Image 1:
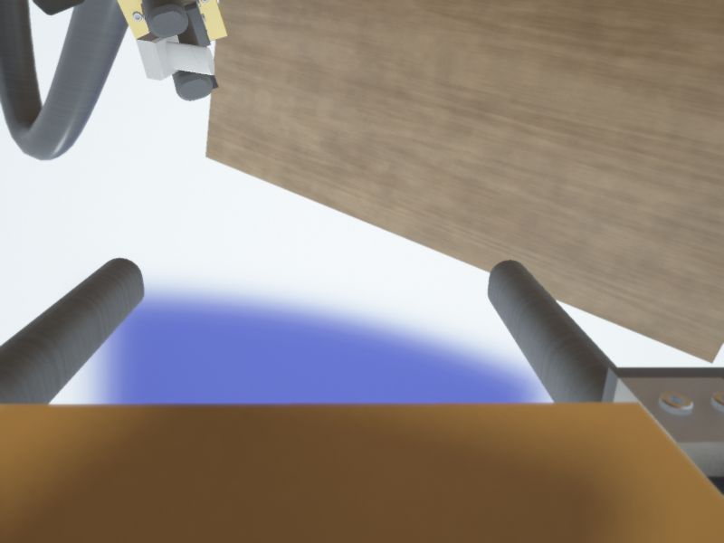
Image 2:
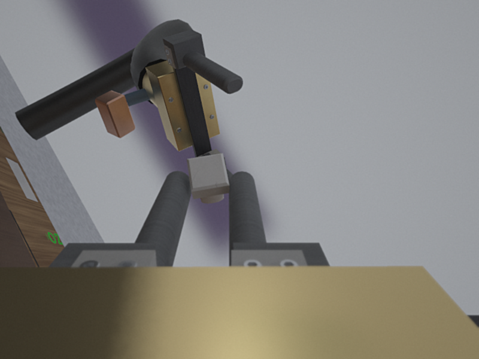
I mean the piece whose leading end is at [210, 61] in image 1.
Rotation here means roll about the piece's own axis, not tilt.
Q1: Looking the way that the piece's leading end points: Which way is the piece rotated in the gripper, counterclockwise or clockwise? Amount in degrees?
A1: 10 degrees counterclockwise

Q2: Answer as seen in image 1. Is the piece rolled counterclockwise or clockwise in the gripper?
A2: Clockwise

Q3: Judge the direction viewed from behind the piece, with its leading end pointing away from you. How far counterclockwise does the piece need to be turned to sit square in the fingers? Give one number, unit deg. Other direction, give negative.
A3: -10

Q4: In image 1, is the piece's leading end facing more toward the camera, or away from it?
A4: Toward

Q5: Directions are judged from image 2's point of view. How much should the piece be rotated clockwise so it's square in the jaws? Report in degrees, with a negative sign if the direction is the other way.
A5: 10
